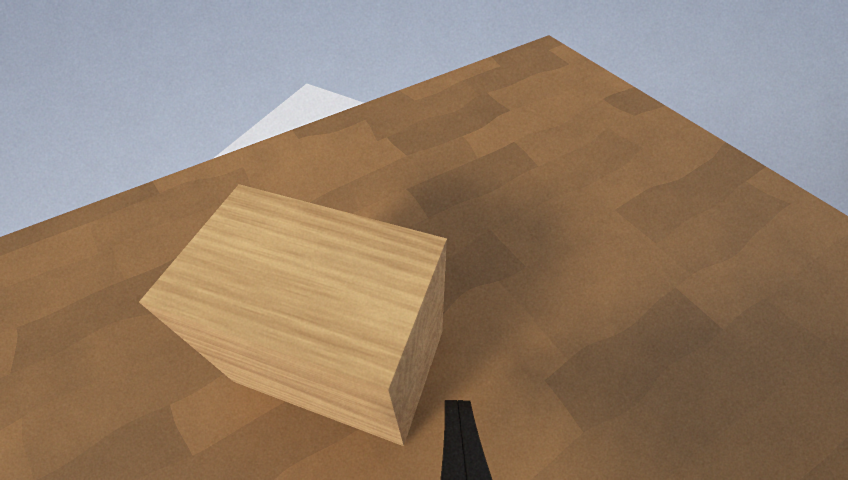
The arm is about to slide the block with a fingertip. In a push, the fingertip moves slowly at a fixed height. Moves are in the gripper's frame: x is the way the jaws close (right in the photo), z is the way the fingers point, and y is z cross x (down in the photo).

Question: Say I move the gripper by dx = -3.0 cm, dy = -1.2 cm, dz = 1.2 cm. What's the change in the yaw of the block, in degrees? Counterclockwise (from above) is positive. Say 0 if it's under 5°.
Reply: 0

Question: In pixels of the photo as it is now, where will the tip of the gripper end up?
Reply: [384, 364]

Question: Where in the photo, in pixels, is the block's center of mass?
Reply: [324, 320]
